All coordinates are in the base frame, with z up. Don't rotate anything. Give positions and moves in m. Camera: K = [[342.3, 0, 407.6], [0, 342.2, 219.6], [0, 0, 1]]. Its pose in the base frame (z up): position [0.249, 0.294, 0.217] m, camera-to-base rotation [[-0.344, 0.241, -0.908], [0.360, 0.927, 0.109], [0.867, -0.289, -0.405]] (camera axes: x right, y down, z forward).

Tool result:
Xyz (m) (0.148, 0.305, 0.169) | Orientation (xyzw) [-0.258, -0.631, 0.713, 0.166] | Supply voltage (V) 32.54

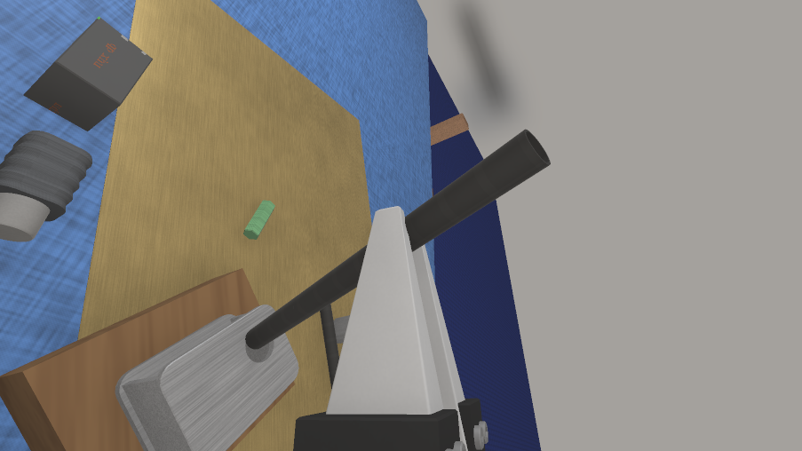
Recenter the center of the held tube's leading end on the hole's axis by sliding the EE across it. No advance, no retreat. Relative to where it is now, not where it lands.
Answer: (-0.002, 0.004, 0.000)
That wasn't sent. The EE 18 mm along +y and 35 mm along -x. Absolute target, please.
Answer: (0.113, 0.323, 0.169)
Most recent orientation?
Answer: [-0.258, -0.631, 0.713, 0.166]
